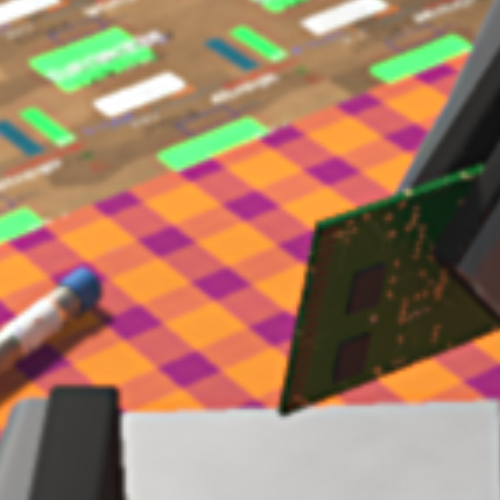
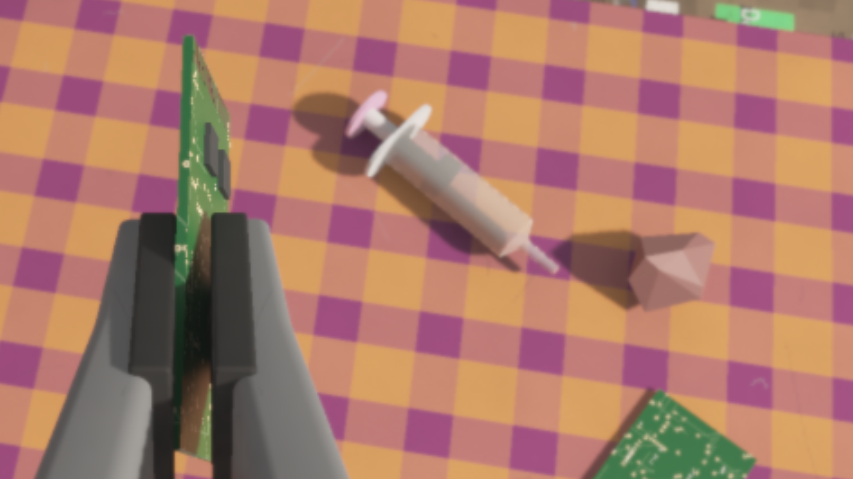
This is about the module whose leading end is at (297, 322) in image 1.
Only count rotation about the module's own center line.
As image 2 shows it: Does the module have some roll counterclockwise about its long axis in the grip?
yes
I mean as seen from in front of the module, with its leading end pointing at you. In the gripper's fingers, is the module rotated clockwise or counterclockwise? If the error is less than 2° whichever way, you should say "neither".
clockwise
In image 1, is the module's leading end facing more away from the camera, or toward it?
toward
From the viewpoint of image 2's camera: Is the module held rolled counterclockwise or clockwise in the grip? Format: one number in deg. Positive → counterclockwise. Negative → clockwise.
10
